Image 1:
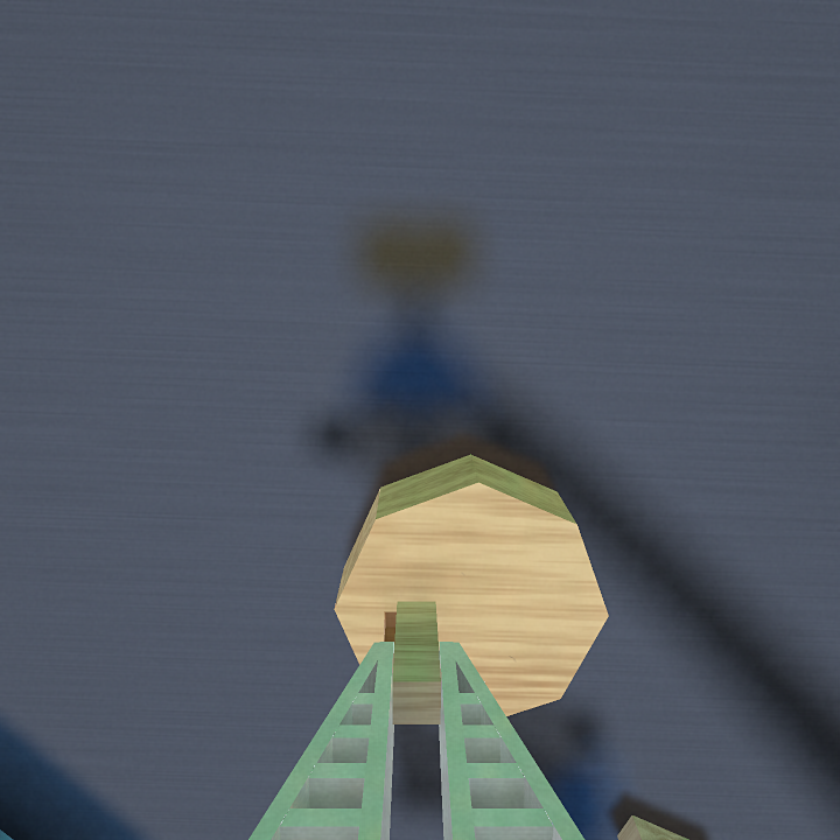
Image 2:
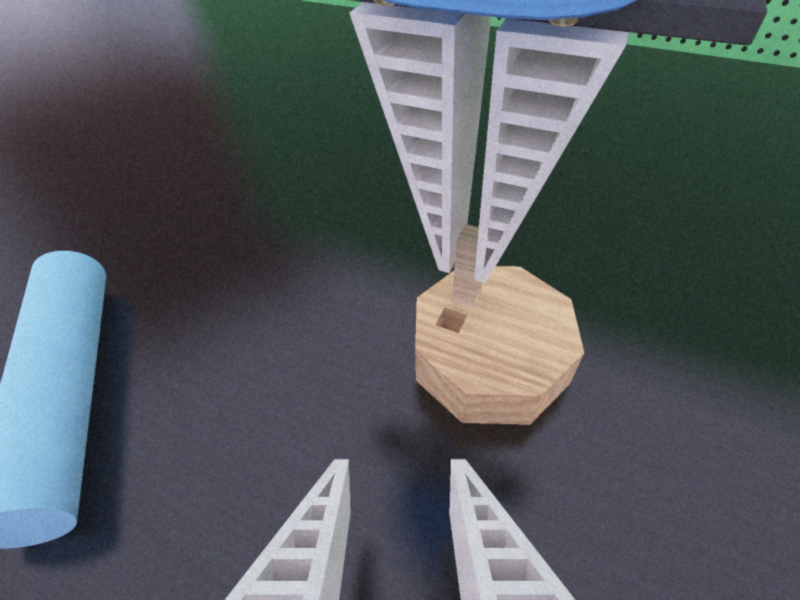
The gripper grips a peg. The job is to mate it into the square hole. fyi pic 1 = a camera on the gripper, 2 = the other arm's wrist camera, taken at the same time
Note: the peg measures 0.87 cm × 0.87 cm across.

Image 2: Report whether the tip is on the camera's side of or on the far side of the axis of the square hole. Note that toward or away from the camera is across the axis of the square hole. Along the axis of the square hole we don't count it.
far side
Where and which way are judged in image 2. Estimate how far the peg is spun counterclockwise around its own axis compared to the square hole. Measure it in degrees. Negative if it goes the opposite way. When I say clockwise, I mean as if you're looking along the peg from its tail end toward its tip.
+2
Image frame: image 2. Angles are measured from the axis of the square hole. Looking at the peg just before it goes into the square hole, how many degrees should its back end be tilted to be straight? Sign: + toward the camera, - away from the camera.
+2°
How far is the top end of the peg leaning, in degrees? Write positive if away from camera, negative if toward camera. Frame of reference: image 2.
+2°
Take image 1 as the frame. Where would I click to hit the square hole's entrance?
(403, 630)
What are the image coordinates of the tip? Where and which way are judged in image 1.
(416, 619)
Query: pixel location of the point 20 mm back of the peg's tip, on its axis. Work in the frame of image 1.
(416, 670)
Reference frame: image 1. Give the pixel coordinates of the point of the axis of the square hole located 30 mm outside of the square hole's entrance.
(400, 715)
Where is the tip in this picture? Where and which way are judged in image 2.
(466, 296)
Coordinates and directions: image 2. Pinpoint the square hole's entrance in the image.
(451, 320)
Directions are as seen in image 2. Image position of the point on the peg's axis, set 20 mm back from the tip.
(471, 257)
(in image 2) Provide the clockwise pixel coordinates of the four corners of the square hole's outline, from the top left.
(444, 307), (467, 314), (458, 333), (435, 325)
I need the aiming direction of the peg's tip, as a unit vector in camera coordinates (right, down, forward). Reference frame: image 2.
[0.02, 0.68, 0.74]
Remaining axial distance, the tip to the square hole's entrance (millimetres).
7.2 mm
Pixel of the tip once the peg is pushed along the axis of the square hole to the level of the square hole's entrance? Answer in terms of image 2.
(465, 308)
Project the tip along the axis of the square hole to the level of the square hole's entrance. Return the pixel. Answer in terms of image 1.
(416, 602)
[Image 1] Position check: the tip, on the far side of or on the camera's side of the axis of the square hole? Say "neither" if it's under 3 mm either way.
camera's side
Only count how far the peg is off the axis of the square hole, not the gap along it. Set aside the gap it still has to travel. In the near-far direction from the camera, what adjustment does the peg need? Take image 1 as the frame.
Move it farther from the camera.
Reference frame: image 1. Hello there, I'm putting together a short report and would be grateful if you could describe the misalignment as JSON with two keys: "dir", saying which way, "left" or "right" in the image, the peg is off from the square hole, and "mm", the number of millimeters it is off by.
{"dir": "right", "mm": 2.9}
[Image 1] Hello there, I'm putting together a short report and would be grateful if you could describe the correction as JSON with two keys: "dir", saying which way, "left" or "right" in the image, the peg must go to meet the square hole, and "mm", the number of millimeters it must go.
{"dir": "left", "mm": 2.9}
